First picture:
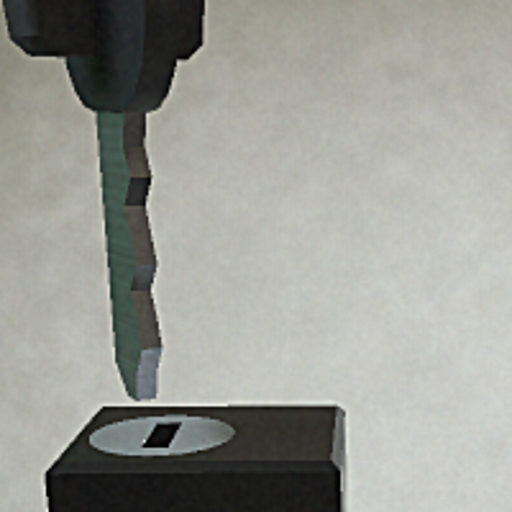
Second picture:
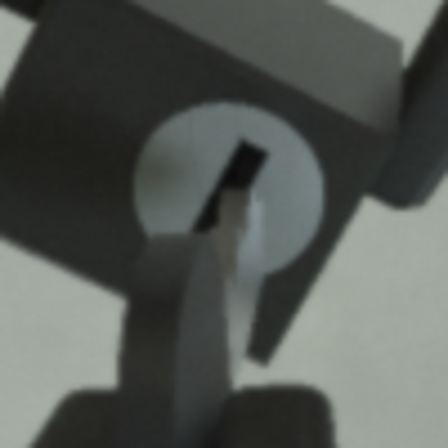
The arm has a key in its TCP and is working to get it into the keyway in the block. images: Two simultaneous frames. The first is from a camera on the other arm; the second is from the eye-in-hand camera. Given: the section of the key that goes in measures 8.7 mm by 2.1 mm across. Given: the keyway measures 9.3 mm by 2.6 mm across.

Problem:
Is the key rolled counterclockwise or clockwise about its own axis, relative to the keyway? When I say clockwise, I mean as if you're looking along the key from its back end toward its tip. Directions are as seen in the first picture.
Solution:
counterclockwise
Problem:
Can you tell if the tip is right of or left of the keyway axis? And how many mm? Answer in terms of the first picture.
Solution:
left, 2 mm
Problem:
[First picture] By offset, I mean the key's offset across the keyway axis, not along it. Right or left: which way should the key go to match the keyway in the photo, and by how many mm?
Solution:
Right, 2 mm
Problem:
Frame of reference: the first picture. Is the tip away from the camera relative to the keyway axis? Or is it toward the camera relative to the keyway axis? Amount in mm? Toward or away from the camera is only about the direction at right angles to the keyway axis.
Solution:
toward, 1 mm
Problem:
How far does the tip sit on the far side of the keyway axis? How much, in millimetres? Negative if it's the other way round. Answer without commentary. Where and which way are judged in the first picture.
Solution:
-1
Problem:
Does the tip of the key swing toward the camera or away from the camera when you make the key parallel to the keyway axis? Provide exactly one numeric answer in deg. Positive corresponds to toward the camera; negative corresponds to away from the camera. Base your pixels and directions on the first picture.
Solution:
-0.9
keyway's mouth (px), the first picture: (162, 435)
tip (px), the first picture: (142, 397)
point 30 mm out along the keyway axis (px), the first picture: (140, 132)
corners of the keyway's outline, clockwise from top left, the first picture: (157, 423), (182, 422), (168, 447), (141, 448)
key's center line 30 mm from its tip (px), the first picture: (119, 85)
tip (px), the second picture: (248, 212)
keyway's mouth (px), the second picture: (229, 193)
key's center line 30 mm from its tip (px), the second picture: (202, 385)
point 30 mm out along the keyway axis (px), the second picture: (185, 350)
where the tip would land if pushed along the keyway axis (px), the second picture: (252, 193)
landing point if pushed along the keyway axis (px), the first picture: (145, 437)
